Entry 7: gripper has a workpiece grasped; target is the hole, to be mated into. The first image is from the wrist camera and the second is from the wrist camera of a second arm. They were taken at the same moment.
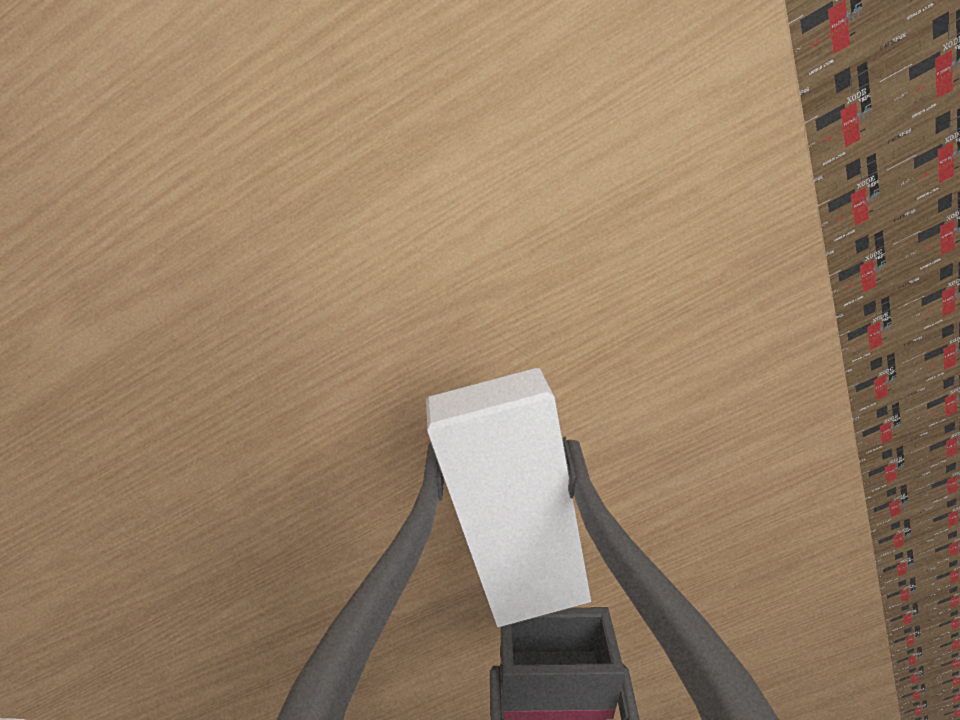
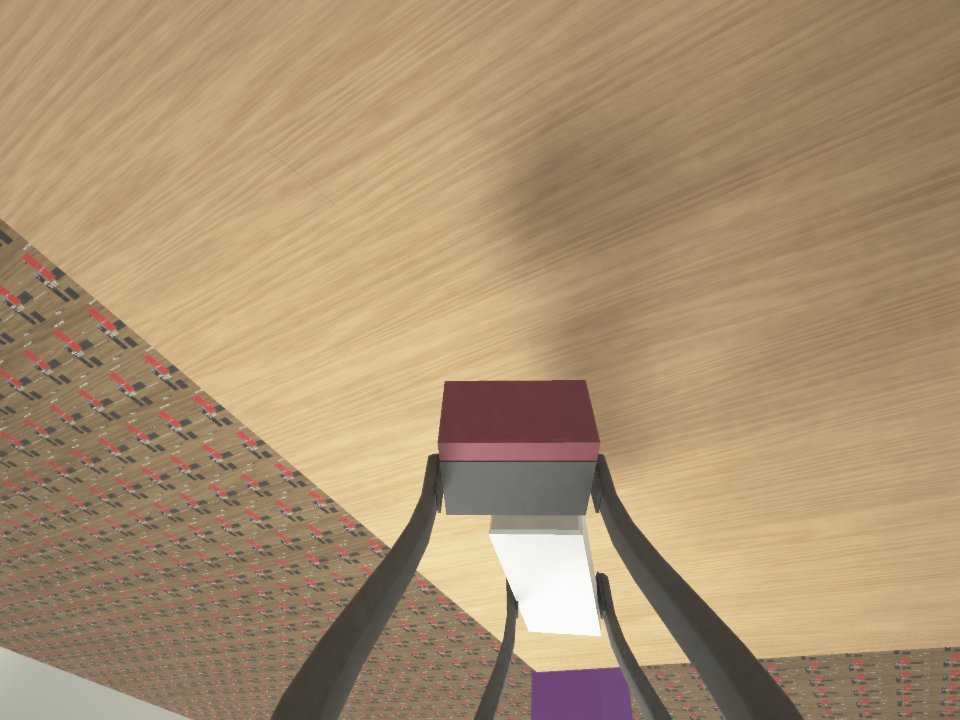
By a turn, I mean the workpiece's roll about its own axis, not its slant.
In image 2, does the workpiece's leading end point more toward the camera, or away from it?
Toward
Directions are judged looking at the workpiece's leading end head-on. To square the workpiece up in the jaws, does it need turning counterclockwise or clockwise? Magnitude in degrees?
7° counterclockwise
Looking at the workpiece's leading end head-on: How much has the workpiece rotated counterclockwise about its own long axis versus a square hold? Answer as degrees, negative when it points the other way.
-7
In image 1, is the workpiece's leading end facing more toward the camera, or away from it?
Away
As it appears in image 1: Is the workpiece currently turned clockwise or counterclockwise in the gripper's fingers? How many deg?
7° counterclockwise
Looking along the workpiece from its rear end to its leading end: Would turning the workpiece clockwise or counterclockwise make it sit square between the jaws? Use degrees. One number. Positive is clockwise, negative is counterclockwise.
+7
